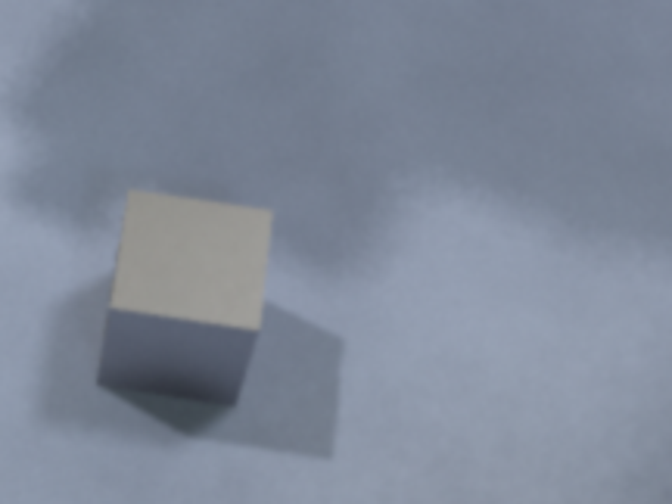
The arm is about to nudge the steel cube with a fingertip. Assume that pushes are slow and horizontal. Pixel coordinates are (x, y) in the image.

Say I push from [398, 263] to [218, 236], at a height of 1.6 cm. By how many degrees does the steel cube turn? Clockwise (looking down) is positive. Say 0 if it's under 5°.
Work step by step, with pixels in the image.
In the image, it goes mostly left.
The center of mass is at [182, 299]. Projected to the push's height, it's at [186, 284].
The push's line passes above the center of mass.
Pushing left, above the center of mass, turns it counterclockwise.
Answer: -53
